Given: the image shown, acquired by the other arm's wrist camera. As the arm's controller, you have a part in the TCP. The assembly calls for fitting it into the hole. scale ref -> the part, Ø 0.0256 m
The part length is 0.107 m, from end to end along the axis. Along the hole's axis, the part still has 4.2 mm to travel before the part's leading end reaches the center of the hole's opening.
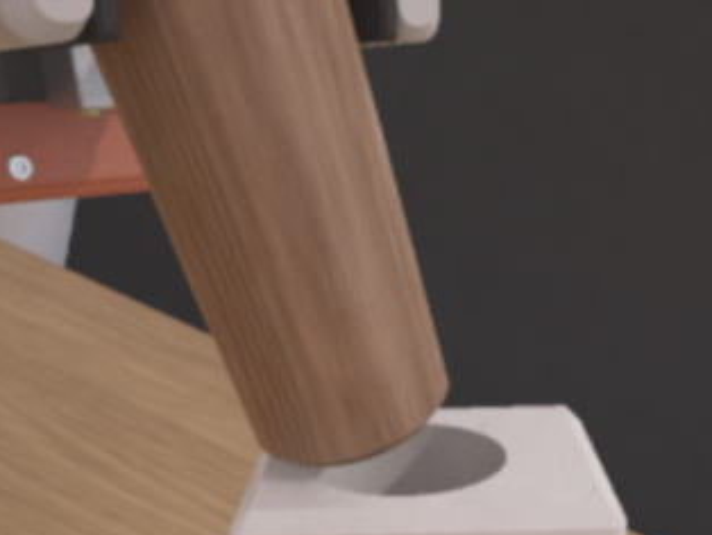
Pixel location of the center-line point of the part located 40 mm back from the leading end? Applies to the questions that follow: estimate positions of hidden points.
(244, 95)
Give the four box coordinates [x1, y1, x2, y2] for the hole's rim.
[305, 423, 507, 496]
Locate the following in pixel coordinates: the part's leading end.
(355, 418)
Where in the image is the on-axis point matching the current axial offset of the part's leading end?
(405, 425)
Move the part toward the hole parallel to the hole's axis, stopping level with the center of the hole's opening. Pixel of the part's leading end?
(357, 449)
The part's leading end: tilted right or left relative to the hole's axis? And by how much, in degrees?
right, 13°
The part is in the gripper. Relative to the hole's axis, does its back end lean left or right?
left
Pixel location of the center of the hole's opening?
(406, 456)
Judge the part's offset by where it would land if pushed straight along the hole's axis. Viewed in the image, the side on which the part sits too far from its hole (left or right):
Left
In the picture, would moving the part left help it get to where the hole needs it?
No
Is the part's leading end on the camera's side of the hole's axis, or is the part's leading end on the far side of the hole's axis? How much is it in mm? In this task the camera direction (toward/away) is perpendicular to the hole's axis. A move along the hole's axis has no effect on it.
far side, 4 mm
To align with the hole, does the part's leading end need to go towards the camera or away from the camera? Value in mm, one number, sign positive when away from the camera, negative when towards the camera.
-4
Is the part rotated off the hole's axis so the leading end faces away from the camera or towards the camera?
away
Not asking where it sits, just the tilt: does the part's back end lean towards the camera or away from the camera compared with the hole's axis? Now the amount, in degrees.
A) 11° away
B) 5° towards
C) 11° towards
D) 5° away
C
